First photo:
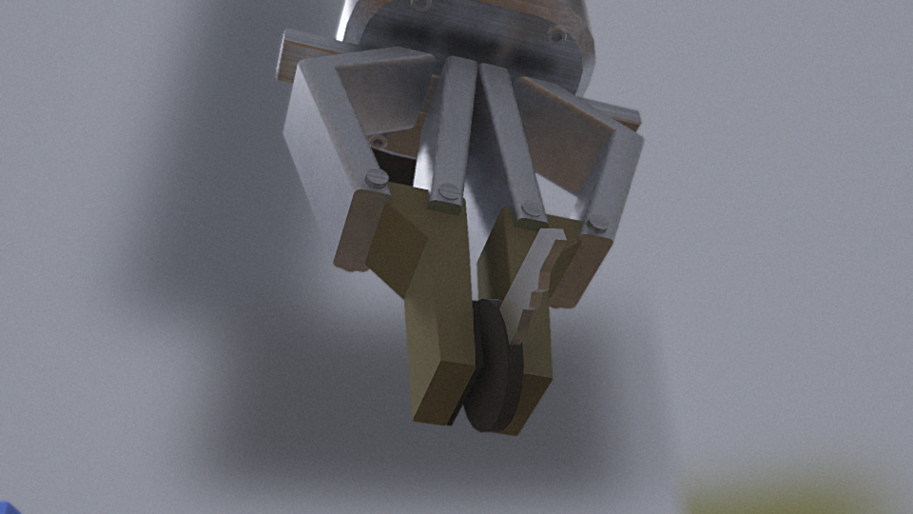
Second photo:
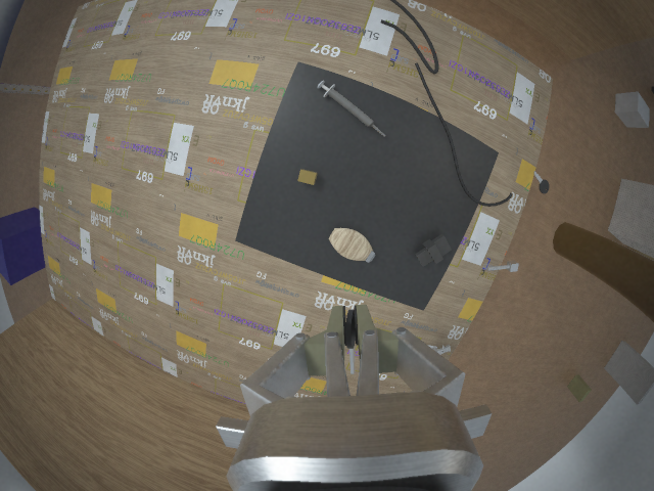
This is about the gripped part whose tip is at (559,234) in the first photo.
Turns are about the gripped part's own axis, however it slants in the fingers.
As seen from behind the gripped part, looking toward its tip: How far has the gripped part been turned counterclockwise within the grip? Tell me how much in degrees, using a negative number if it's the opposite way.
-10
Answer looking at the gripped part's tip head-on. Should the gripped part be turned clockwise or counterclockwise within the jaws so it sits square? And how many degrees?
10° clockwise
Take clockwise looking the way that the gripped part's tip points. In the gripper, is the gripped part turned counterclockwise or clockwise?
clockwise
